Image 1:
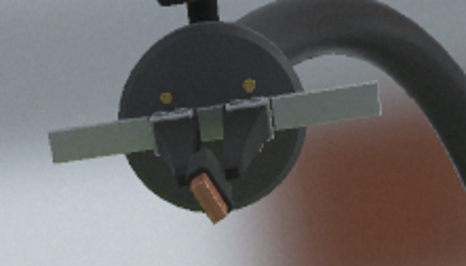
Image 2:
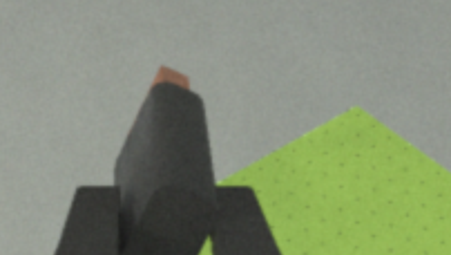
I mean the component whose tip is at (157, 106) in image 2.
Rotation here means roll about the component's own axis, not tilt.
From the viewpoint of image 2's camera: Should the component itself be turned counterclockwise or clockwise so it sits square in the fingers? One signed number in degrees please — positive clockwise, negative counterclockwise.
-24

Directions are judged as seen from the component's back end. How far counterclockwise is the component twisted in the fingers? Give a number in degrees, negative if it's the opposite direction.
-24

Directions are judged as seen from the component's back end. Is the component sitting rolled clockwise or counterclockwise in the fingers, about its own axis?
Clockwise

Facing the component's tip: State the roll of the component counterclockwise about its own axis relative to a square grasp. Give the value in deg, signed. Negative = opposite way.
+24
